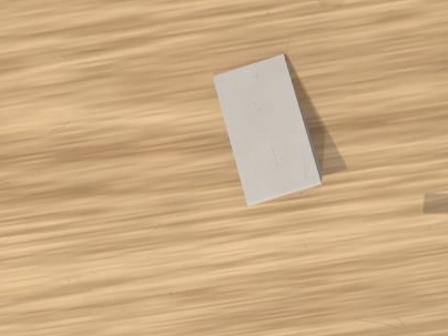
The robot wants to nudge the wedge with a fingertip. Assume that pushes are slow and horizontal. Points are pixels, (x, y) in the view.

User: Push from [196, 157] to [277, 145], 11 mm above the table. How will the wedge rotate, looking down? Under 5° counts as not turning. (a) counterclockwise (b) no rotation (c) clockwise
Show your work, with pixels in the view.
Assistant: In the view, it goes mostly right.
The center of mass is at [272, 144].
The push's line passes through the center of mass.
Pushing right, through the center of mass, slides it with almost no turn.
Answer: b
